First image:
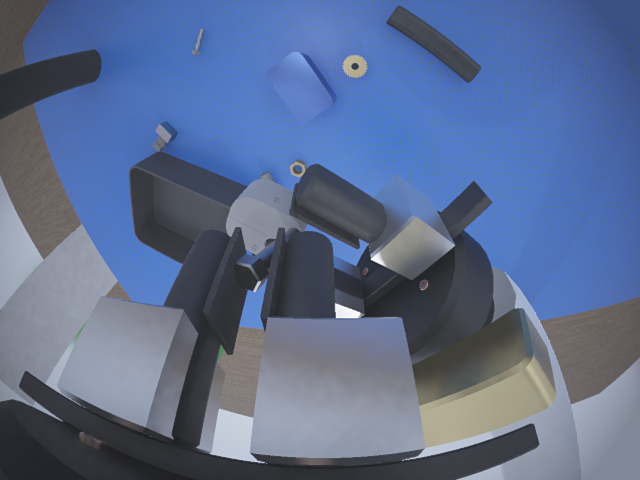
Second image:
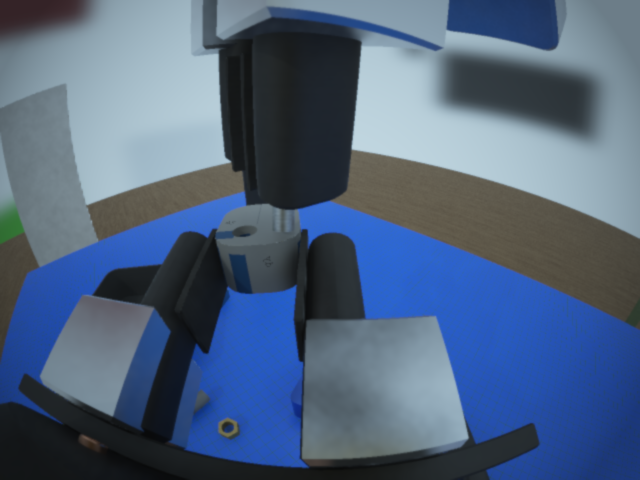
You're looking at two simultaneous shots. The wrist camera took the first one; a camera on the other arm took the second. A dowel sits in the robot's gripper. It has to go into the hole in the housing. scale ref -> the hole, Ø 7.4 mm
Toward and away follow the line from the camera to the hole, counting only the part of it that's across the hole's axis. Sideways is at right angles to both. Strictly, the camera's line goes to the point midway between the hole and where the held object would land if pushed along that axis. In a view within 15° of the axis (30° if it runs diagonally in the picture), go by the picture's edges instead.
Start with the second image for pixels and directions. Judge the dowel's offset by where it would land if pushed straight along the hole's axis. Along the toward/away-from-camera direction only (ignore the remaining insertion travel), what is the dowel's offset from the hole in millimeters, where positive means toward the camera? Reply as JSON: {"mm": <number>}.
{"mm": 6.2}
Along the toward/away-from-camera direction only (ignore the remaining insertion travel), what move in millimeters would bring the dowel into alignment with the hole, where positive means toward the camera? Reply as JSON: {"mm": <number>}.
{"mm": -6.2}
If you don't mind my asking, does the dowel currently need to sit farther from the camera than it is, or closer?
farther
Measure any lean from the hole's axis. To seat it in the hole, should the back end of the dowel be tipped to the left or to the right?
left
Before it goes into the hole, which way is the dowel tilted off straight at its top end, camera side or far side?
Far side
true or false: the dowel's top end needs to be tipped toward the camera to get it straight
true
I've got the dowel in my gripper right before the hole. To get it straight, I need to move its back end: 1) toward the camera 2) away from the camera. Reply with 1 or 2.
1
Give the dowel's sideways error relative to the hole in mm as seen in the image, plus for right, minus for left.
+10.5 mm
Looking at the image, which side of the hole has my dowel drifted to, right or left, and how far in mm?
Right, 10.5 mm
